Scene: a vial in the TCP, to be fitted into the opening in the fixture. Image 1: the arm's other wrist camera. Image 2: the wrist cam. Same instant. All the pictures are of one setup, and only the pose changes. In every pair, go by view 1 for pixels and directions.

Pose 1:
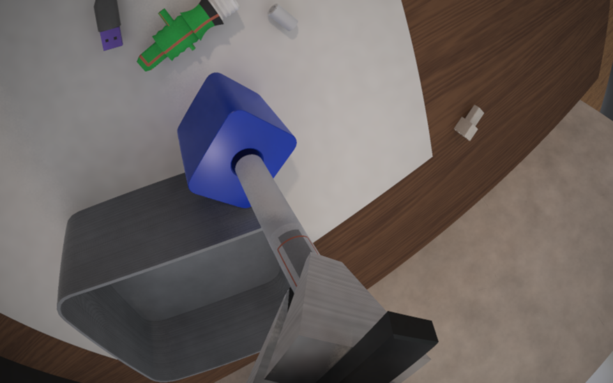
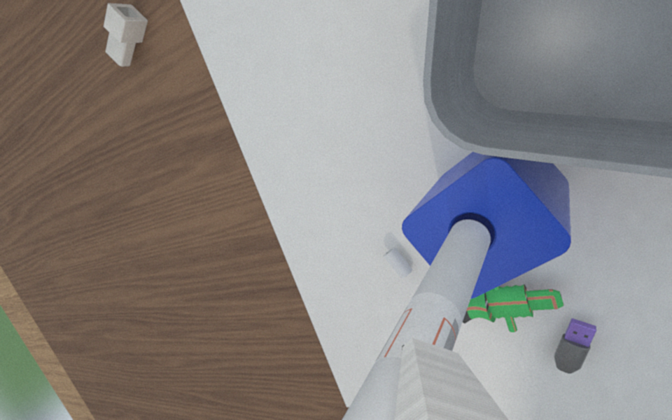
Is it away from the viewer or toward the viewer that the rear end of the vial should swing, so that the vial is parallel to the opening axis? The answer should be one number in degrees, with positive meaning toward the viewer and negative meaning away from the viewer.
0.0
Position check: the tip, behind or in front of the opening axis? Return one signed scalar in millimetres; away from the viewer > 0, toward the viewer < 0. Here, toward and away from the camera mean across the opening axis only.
0.0
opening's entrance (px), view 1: (247, 163)

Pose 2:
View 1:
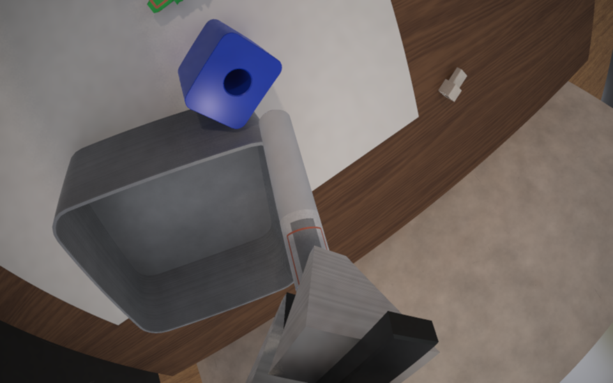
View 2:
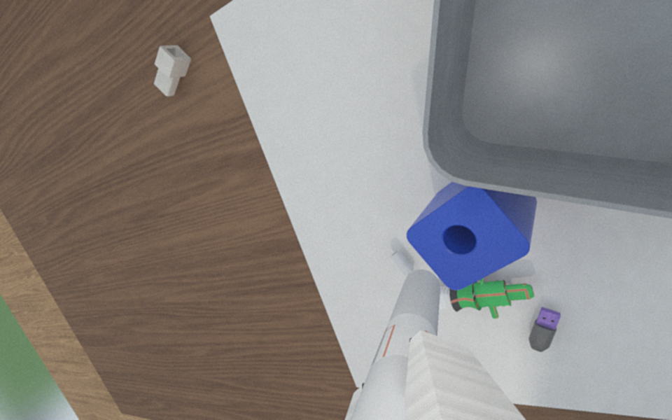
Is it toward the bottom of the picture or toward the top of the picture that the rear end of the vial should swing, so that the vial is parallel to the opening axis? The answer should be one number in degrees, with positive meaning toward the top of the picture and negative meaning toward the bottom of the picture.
18.2
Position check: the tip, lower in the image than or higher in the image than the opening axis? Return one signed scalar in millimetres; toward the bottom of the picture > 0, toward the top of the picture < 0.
2.1
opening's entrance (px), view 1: (238, 82)
